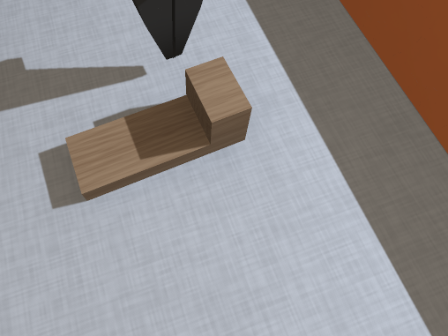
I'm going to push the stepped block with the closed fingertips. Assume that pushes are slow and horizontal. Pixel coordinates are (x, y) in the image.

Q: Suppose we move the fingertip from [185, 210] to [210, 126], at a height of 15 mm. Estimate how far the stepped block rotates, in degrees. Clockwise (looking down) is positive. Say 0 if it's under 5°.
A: -19
